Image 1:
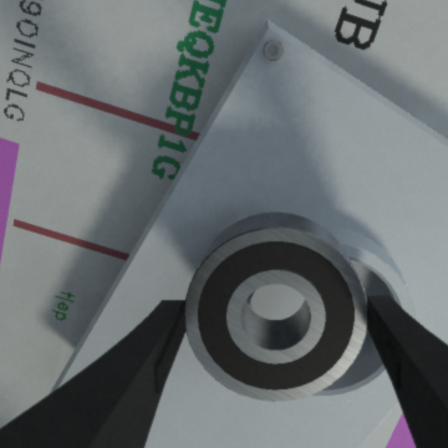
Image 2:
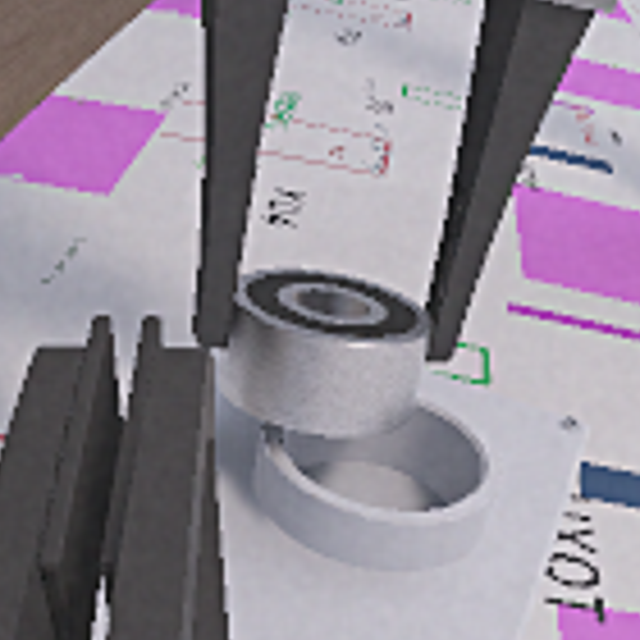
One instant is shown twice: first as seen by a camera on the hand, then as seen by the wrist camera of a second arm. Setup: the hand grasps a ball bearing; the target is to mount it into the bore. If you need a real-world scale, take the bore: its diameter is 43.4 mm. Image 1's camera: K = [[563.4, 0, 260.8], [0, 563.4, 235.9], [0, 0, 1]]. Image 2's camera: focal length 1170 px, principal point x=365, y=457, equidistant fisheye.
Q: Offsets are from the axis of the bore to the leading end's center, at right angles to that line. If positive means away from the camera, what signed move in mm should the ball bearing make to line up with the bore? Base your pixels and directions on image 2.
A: -8.0 mm
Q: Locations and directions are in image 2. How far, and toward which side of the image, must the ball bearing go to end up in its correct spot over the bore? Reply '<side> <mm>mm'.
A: right 16.8mm
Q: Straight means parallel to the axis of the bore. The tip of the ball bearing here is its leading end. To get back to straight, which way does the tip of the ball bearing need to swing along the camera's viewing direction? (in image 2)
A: Away from the camera
